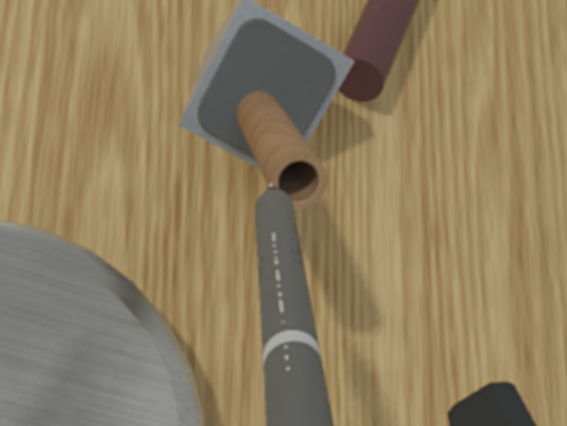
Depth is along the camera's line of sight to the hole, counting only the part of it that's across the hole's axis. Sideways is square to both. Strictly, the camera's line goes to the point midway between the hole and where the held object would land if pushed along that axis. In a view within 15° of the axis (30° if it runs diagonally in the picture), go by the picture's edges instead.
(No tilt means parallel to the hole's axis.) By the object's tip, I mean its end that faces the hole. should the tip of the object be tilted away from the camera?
no
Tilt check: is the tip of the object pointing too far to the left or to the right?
right
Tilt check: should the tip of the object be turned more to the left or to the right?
left
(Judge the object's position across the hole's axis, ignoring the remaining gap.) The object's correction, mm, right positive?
5.2 mm
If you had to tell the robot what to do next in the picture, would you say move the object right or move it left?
I'd say move it right.
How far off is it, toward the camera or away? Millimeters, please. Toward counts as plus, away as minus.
+5.0 mm
